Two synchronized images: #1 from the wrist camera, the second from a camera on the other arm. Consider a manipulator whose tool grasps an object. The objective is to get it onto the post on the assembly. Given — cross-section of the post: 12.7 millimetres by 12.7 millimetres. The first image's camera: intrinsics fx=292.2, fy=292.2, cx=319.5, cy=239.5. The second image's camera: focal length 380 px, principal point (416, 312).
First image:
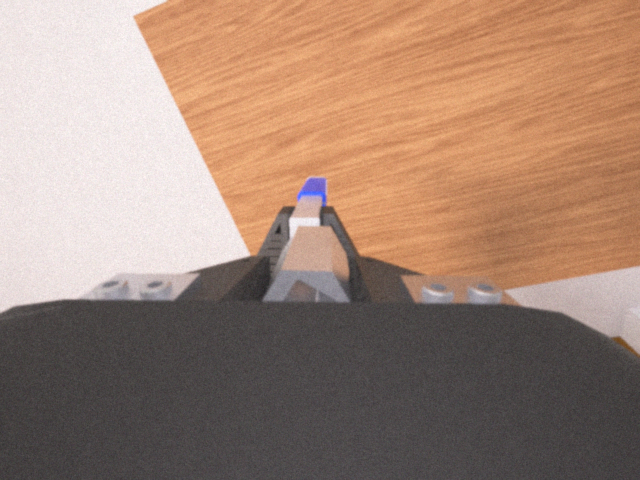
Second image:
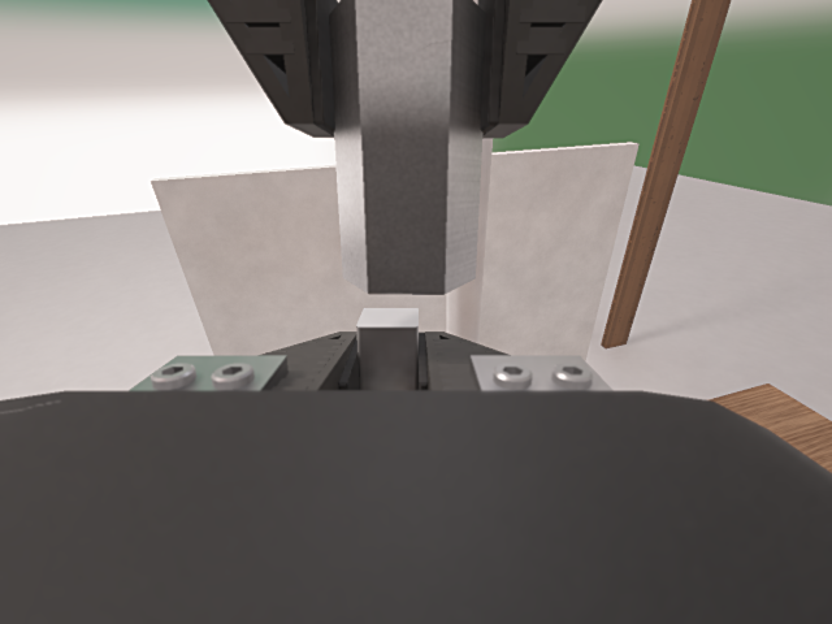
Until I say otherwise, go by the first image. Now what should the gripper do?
Twist the object 31° counterclockwise, as seen from its tail end. Move the object 5.5 mm left and 4.7 mm to the near side. Then push it straight on.
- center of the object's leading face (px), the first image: (314, 252)
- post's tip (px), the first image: (304, 232)
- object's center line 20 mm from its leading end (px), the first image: (311, 273)
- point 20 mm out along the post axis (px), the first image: (300, 247)
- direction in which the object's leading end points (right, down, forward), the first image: [0.03, -0.31, 0.95]
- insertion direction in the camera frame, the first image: [0.03, -0.31, 0.95]
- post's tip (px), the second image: (389, 316)
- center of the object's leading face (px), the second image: (409, 279)
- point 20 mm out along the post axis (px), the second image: (387, 222)
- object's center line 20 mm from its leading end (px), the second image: (408, 170)
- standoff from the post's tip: 9.6 mm
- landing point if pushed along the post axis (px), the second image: (409, 325)
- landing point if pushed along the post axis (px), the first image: (315, 244)
